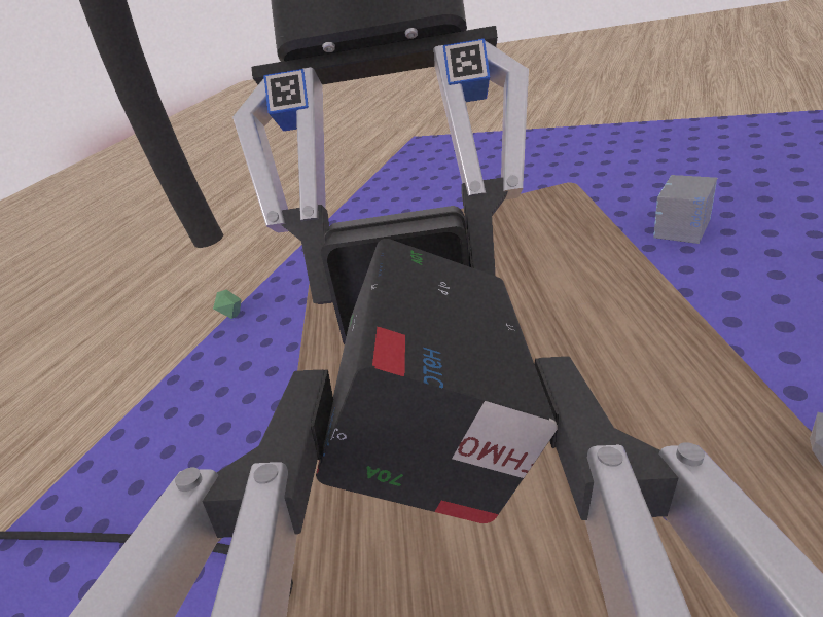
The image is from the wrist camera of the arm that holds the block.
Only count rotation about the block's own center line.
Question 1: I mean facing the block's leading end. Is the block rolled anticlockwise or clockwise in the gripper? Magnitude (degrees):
Anticlockwise, 24°
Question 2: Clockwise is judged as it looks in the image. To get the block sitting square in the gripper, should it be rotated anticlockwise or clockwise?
Anticlockwise
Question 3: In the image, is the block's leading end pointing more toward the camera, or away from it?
Away
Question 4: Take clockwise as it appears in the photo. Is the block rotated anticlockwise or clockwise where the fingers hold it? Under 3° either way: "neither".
Clockwise
